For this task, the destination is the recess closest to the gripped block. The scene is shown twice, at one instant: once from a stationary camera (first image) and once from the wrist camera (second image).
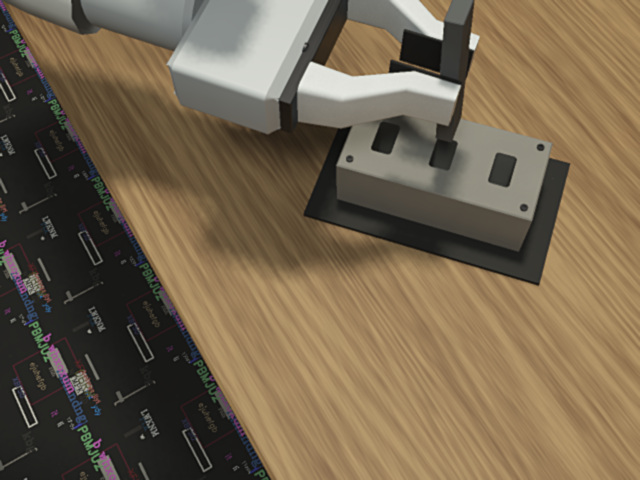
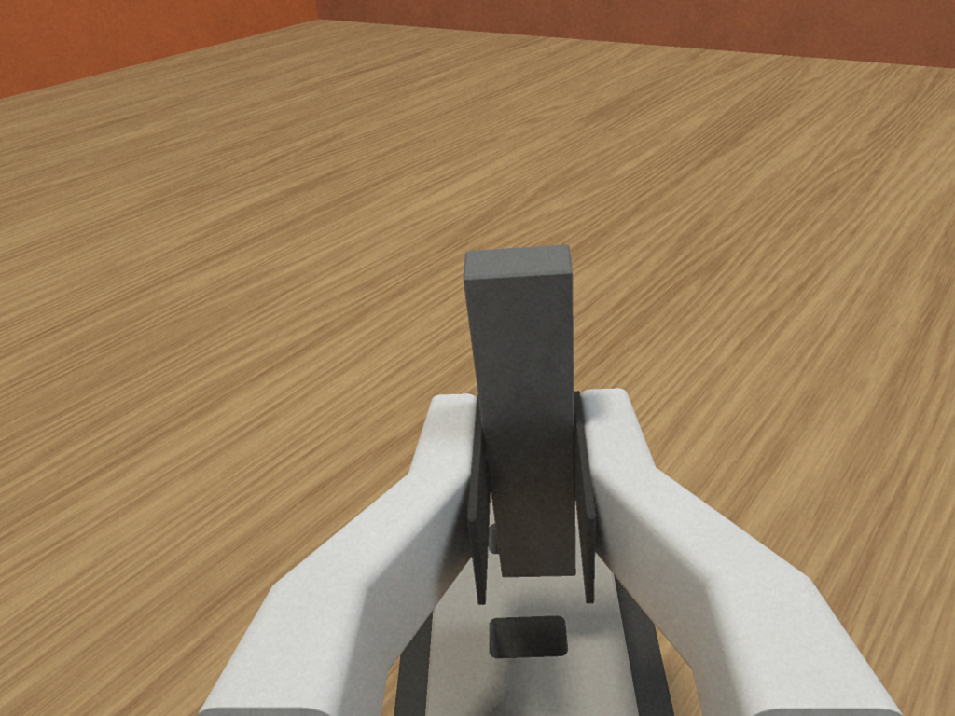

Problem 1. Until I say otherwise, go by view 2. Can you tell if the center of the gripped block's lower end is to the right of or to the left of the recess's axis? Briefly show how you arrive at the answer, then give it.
Tip at (538, 561), recess at (527, 636)
Gap along the axis ≈ 28.5 mm
Pushed straight in, it lands at (541, 634)
Its miss has a component of 13.9 px right
Scale that way ≈ 4.01 px/mm
Offset = 13.9 / 4.01 = 3.5 mm
Final answer: right

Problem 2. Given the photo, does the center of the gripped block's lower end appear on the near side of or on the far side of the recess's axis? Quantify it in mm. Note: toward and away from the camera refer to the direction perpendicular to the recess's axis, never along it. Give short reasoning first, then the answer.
View 2: tip at (538, 561), recess at (527, 636)
View 1: tip at (448, 127), recess at (443, 153)
Let g be the gap along the axis, d the offset away from view 2's camera, and s the offset to the right in view 2
s ≈ 3.5 mm
In view 2 it looks 15.5 mm out along the axis: 0.53 g + 0.85 d - 0.01 s = 15.5
In view 1 it looks 0.1 mm across the axis (right is positive): 0.99 d - 0.12 s = 0.1
Solving: g = 28.5 mm, d = 0.5 mm
Final answer: far side, 0.5 mm

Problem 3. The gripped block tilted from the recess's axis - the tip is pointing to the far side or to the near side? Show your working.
If it were straight, the gripped block would be seen about 38° from end-on
It's seen about 34° from end-on
Its rear end leans 38 - 34 = 4° to the near side, so its tip points to the far side
Final answer: far side

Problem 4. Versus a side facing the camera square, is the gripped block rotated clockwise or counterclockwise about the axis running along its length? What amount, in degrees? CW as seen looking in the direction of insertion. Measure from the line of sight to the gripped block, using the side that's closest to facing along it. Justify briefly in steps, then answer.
Across its tip, its midline runs from (502, 562) to (575, 560)
Square to the camera, that would run from (502, 563) to (574, 559)
So it's rolled about 2° clockwise
Final answer: clockwise, 2°

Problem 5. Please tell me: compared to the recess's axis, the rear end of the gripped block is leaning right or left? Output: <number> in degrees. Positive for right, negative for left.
-1

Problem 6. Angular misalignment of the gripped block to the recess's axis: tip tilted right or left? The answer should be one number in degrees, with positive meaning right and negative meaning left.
1

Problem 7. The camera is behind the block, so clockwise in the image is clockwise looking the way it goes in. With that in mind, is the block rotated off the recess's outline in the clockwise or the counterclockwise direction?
It's rotated off in the clockwise direction.
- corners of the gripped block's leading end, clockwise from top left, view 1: (445, 112), (461, 116), (451, 143), (435, 138)
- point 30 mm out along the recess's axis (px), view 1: (449, 119)
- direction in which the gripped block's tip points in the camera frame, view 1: [0.09, 0.47, 0.88]
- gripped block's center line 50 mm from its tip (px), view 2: (526, 399)
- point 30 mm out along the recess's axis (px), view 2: (522, 559)
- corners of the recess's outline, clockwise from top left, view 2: (489, 618), (564, 615), (568, 656), (489, 658)
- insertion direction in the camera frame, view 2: [0.08, 0.81, 0.58]
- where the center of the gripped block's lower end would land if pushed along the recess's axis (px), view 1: (442, 159)

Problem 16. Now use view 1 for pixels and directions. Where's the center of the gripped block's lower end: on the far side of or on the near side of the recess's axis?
near side
